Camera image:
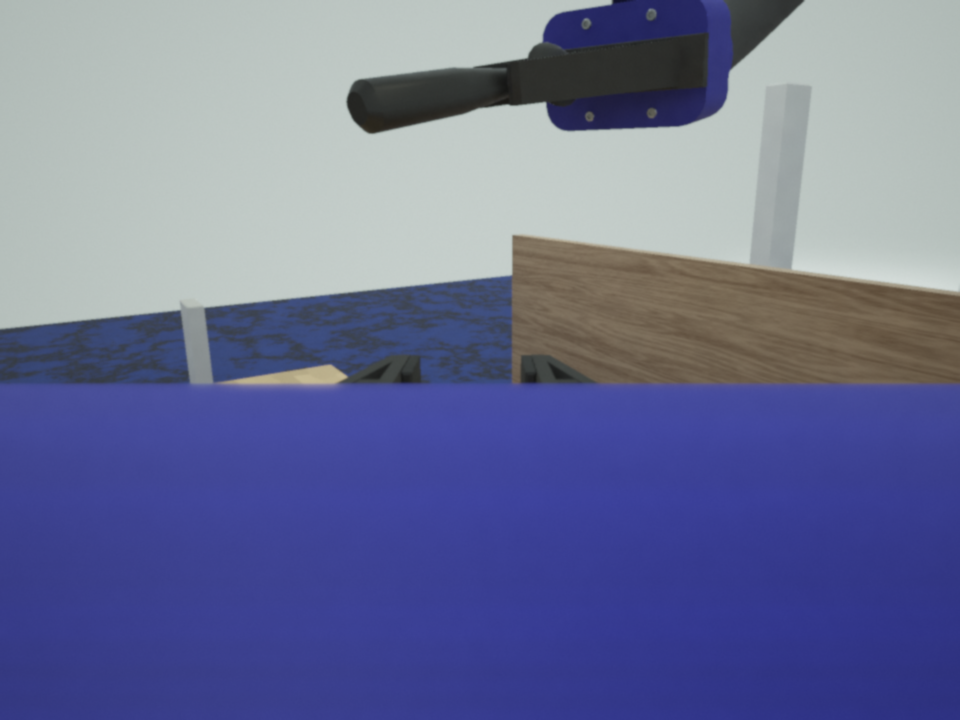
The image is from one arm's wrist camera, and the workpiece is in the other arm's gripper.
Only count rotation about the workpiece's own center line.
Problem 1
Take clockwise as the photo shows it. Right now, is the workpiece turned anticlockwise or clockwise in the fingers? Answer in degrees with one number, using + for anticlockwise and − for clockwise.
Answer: 20
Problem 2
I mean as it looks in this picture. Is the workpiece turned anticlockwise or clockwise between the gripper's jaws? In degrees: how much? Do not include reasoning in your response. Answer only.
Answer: anticlockwise, 20 degrees
